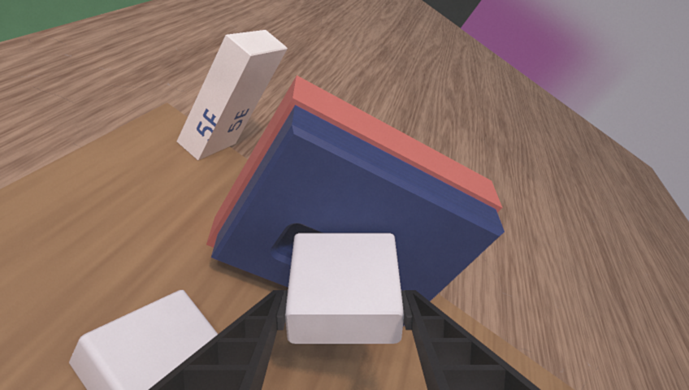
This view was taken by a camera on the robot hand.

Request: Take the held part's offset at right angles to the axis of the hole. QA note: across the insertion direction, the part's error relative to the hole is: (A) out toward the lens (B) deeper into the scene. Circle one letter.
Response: A
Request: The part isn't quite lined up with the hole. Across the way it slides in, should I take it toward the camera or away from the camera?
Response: away
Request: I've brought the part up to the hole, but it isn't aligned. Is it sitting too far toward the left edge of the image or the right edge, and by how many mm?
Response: The right edge, 7.1 mm
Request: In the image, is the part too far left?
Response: No
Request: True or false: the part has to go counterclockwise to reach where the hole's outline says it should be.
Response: False.
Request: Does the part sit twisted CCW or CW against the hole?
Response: It sits twisted 31° CCW.
